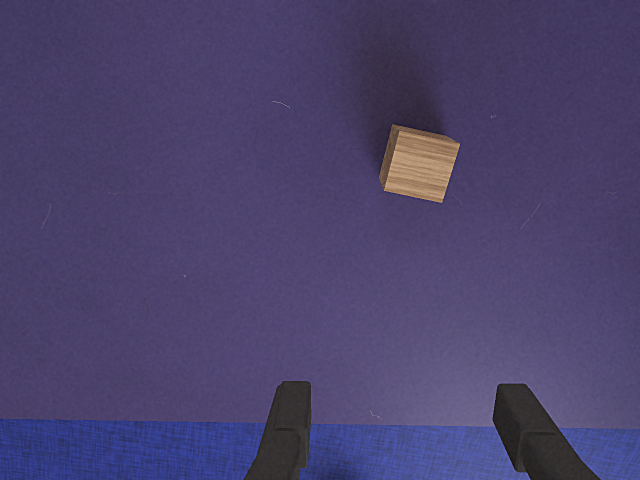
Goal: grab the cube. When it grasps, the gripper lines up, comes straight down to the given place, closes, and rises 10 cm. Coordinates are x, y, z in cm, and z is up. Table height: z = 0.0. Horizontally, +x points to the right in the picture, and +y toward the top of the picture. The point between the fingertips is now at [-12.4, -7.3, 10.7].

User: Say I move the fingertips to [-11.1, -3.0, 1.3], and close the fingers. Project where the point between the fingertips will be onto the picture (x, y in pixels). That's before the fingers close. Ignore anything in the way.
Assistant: [410, 189]

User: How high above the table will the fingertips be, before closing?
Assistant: 1.3 cm

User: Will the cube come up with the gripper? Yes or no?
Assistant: Yes
